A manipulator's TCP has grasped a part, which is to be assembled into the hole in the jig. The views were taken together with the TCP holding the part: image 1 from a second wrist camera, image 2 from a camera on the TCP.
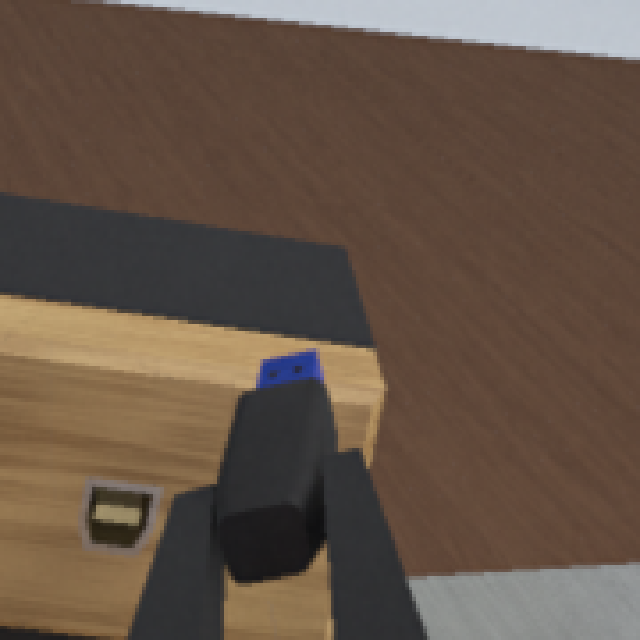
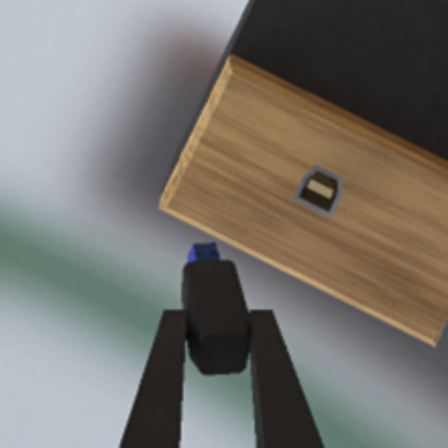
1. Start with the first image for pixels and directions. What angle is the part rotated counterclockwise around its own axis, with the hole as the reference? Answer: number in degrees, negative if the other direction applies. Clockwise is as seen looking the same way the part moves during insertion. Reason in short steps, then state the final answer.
Across its tip, its midline runs from (267, 384) to (322, 373)
Matched to the hole, that would run from (267, 372) to (322, 385)
So it's rolled about 24° counterclockwise
Answer: 24
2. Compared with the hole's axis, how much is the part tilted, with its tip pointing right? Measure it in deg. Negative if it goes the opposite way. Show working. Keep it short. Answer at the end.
Tip at (295, 379)
30 mm back along its center line: (274, 494)
If it were straight, that would be at (316, 500)
The difference has a component of 41.4 px left
At about 8.28 px/mm, that's 41.4 / 8.28 = 5.0 mm
Its tail end leans asin(5.0 / 30) = 10° that way, so its tip points right
Answer: 10
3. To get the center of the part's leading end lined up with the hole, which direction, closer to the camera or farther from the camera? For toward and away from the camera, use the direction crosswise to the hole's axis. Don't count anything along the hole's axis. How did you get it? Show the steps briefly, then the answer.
The first image: tip at (295, 379), hole at (117, 517)
The second image: tip at (203, 257), hole at (320, 190)
Let g be the gap along the axis, d the offset away from the first image's camera, and s the offset to the right in the first image
s ≈ 26.0 mm
In the first image it looks -16.8 mm out along the axis: 0.51 g + 0.86 d - 0.09 s = -16.8
In the second image it looks 8.0 mm out along the axis: 0.31 g - 0.85 d - 0.42 s = 8.0
Solving: g = 5.7 mm, d = -20.2 mm
Answer: Farther
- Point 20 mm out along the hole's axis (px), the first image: (111, 608)
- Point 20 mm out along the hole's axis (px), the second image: (327, 218)
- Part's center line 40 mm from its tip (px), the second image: (223, 352)
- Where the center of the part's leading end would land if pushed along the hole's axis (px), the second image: (204, 248)
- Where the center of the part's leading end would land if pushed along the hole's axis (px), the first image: (291, 360)
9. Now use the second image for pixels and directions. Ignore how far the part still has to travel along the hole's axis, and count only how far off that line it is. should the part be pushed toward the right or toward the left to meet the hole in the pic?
toward the right
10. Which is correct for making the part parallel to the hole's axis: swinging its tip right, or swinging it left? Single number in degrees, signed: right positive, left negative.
9
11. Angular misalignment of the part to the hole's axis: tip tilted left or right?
Left
